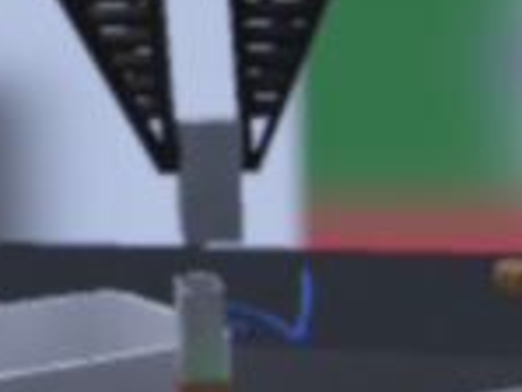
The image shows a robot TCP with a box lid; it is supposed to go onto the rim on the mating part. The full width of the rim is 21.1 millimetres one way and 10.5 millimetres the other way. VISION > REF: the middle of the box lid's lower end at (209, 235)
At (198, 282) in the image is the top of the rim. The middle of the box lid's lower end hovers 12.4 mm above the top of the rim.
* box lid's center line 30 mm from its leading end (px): (206, 119)
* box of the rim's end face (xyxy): [174, 274, 224, 291]
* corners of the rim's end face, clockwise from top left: (174, 276), (213, 274), (224, 289), (182, 291)
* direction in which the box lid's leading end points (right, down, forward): [0.03, 0.99, 0.13]
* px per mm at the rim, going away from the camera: 0.7
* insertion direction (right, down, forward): [0.03, 0.99, 0.12]
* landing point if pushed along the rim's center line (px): (210, 283)
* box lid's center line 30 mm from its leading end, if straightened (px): (206, 119)
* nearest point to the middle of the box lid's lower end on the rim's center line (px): (197, 235)

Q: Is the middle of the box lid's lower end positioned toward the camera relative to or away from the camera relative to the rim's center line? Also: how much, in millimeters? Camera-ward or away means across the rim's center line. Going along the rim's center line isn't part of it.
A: Hard to tell from this view: somewhere between 3 mm toward and 17 mm away. I'd look again from closer, or from another side.

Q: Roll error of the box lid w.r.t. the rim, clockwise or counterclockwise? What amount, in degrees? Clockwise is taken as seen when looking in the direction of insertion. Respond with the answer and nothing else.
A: clockwise, 2 degrees

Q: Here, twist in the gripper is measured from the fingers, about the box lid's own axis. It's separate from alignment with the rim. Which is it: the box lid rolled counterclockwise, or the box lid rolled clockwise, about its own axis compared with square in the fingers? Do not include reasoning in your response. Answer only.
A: counterclockwise
